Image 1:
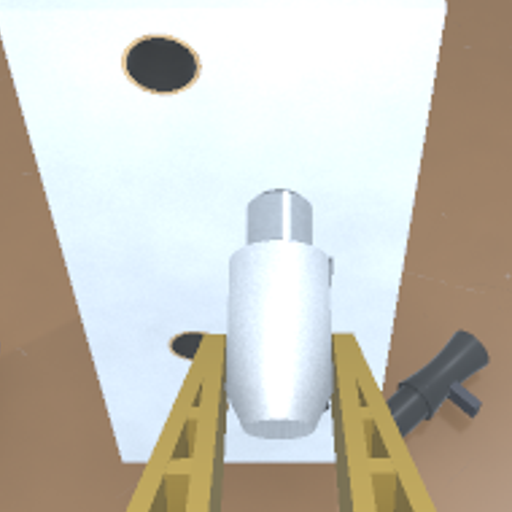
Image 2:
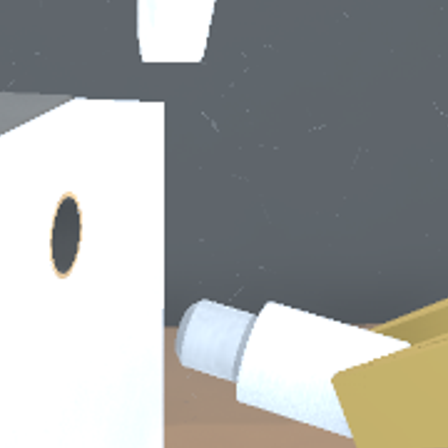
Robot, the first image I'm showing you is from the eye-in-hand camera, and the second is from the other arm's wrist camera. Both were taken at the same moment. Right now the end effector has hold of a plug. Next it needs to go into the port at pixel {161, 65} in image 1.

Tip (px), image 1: (279, 200)
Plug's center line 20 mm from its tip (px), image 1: (279, 291)
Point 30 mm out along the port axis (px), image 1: (147, 179)
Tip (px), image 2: (184, 329)
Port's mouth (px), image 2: (66, 235)
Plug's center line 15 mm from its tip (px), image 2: (260, 353)
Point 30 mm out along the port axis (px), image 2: (232, 250)
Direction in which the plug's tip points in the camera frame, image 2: [-0.88, -0.29, 0.38]
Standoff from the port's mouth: 14 mm
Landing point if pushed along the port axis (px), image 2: (112, 321)
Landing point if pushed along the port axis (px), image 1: (279, 149)
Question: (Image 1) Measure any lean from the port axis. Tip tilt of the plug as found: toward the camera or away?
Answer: As found, the tip is tilted 11.3° toward the camera.
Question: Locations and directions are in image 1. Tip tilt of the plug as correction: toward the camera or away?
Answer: As correction, the tip should be tilted 11.3° away from the camera.
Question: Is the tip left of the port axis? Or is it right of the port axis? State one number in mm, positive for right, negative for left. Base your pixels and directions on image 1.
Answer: 25
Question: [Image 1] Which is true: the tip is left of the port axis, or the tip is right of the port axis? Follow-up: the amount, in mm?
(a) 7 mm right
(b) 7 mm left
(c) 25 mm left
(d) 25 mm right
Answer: d
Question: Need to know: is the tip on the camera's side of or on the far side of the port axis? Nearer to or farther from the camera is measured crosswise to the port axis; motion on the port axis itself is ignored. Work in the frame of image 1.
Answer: Far side
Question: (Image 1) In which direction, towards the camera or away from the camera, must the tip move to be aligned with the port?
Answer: Towards
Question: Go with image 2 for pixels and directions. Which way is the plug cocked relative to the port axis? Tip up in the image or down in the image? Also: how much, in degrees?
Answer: 10.8° up
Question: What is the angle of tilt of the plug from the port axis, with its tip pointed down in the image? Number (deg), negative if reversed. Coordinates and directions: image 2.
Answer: -10.8
